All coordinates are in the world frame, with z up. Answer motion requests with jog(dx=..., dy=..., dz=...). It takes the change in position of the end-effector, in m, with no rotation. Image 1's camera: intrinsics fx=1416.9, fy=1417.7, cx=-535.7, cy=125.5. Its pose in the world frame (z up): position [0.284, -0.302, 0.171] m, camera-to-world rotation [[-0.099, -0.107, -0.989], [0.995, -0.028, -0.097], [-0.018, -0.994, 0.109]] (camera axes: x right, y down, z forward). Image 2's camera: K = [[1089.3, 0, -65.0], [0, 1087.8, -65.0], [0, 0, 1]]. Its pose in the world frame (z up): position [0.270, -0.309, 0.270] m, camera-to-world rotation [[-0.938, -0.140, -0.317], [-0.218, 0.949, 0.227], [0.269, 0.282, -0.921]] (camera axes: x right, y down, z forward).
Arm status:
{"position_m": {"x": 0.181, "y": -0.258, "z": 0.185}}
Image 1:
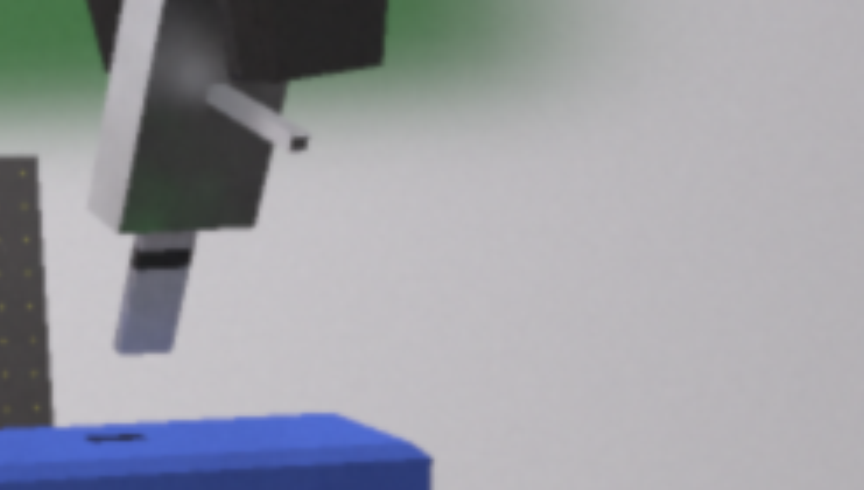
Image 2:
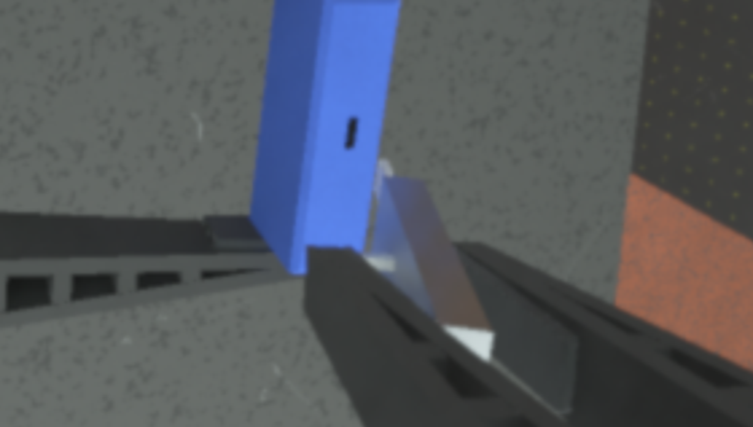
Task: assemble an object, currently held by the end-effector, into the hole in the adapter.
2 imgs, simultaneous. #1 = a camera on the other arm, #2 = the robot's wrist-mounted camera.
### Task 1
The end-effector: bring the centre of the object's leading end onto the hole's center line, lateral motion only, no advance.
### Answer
jog(dx=0.002, dy=-0.003, dz=0.000)

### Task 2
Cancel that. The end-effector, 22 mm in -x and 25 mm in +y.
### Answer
jog(dx=-0.022, dy=0.025, dz=0.000)
